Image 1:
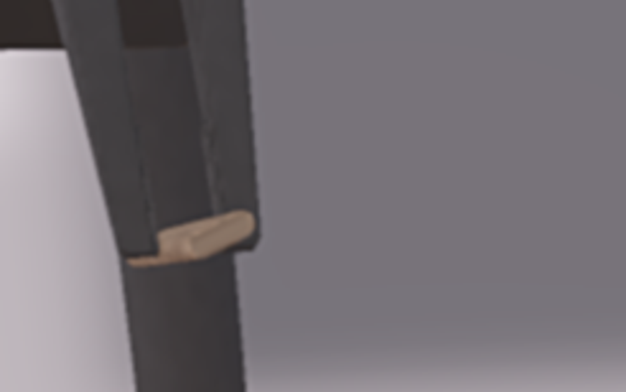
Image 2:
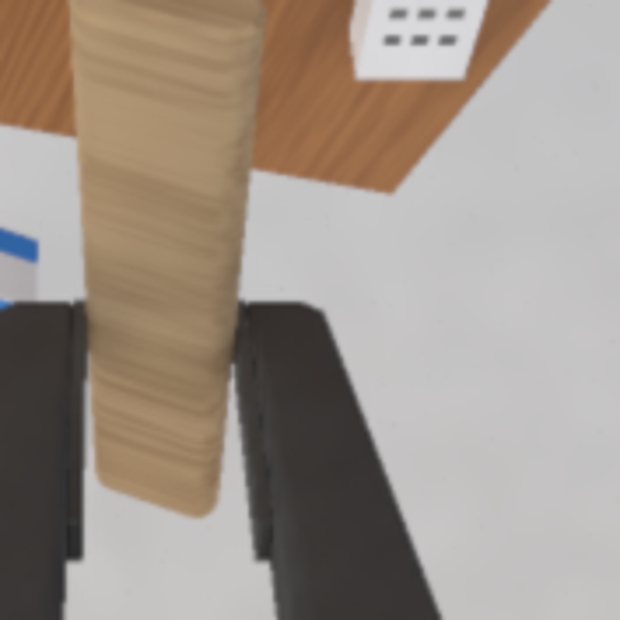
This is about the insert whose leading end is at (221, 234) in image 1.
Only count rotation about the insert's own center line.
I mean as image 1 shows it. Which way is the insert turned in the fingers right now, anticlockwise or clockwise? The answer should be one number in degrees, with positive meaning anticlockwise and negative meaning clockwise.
+21
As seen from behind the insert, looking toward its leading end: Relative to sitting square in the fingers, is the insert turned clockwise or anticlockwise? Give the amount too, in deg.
clockwise, 21 degrees
